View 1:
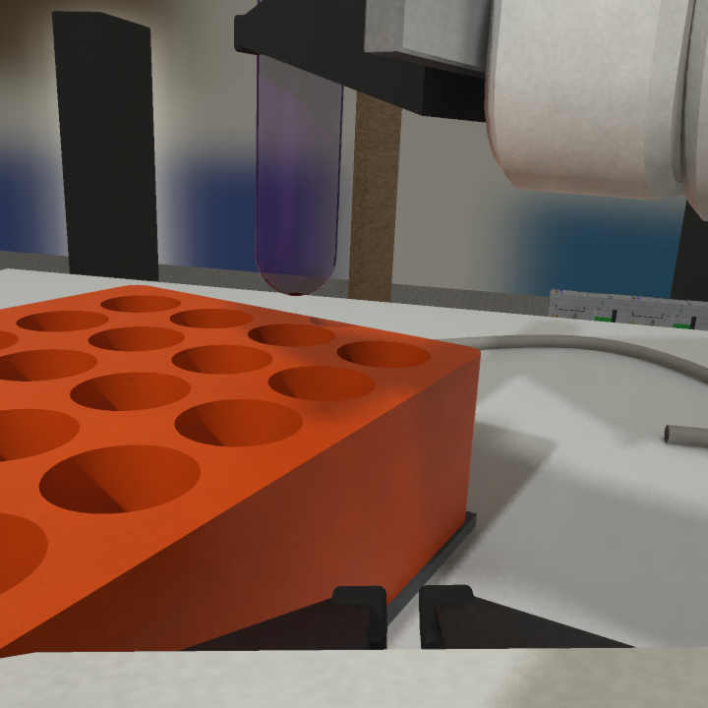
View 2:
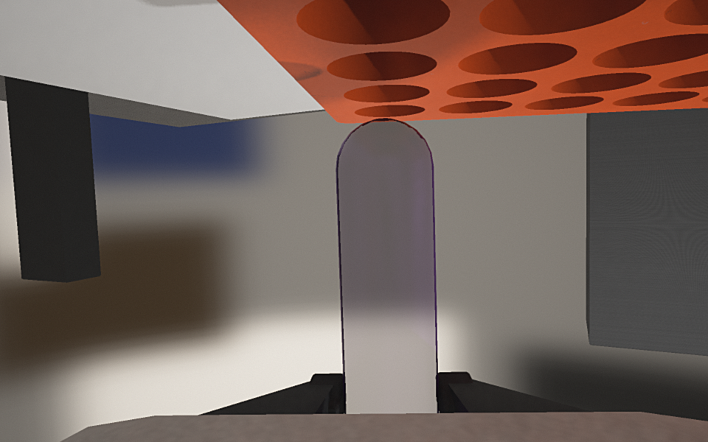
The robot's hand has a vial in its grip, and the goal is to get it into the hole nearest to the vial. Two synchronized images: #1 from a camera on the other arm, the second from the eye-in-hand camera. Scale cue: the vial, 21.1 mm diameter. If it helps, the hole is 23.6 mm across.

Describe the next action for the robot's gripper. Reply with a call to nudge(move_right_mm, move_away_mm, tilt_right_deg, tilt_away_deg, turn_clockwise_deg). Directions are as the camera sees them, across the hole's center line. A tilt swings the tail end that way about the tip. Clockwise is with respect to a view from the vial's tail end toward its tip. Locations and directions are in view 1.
nudge(-0.7, 0.6, 0, 0, 0)
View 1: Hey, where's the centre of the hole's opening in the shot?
(291, 334)
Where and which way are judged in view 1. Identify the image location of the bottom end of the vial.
(295, 294)
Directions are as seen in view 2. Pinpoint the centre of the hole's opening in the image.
(381, 67)
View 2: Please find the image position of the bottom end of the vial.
(383, 119)
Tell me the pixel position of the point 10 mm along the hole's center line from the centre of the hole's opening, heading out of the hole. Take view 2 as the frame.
(382, 115)
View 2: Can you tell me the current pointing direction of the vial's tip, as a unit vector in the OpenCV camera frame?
[-0.03, -1.00, -0.07]
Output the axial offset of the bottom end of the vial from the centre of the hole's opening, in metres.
0.0111
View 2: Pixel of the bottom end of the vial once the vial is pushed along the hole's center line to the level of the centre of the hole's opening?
(381, 66)
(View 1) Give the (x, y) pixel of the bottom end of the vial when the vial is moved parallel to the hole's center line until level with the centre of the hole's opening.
(294, 335)
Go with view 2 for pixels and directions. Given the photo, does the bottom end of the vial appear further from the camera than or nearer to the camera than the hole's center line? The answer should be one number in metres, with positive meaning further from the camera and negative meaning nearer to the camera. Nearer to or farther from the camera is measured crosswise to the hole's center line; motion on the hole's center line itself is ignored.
-0.0009
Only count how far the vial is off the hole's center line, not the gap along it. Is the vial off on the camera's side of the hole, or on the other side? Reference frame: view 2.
the camera's side
